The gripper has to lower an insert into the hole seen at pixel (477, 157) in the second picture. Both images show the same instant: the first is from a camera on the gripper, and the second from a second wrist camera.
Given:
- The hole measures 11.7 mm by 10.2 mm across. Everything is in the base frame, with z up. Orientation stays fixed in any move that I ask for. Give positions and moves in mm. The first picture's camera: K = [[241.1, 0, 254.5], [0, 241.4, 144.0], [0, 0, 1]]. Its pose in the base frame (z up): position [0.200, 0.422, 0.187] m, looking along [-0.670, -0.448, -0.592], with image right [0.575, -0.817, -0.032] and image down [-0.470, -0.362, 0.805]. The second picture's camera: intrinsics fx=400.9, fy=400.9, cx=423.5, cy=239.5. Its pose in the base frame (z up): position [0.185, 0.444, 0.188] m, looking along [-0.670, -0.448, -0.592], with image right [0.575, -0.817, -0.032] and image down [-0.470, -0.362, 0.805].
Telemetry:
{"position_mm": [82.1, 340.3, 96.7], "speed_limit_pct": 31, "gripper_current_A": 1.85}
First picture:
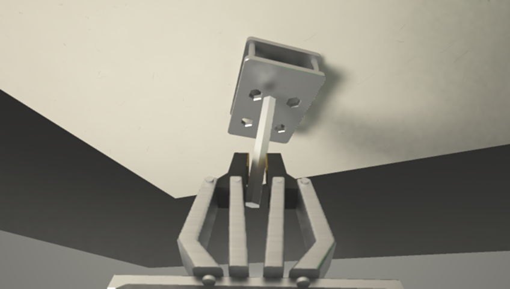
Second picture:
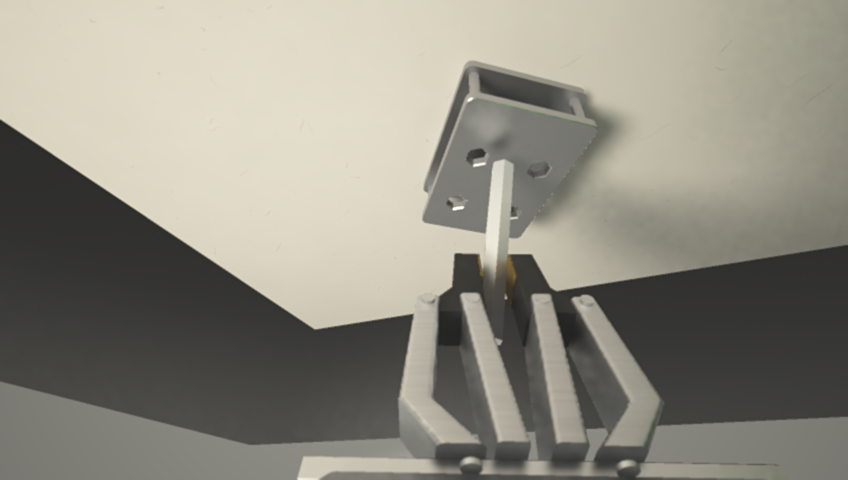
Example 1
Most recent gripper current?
1.85 A

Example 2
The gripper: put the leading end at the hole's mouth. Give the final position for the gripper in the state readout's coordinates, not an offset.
[73.3, 348.6, 87.5]
